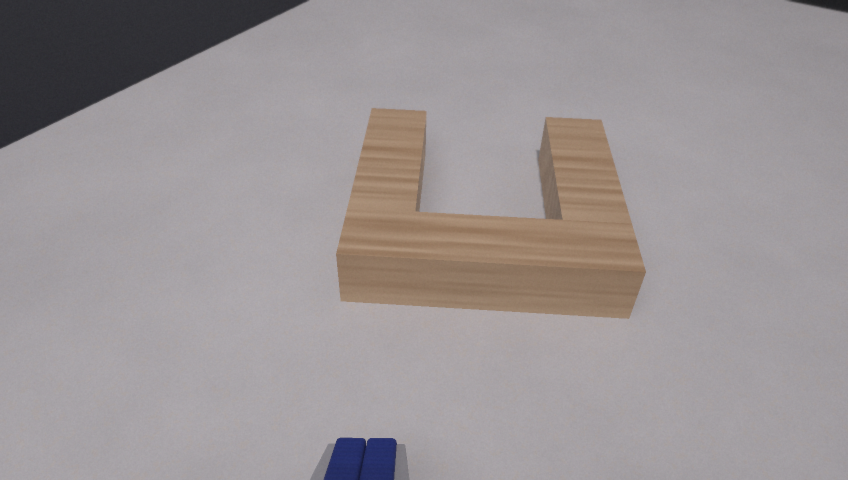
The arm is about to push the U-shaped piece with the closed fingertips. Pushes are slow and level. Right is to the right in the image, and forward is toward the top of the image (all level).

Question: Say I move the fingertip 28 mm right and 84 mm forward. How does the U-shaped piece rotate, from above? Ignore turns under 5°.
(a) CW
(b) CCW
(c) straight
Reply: c

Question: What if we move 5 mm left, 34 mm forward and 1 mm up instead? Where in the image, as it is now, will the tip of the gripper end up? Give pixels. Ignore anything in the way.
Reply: [357, 348]

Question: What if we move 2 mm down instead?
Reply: [366, 475]
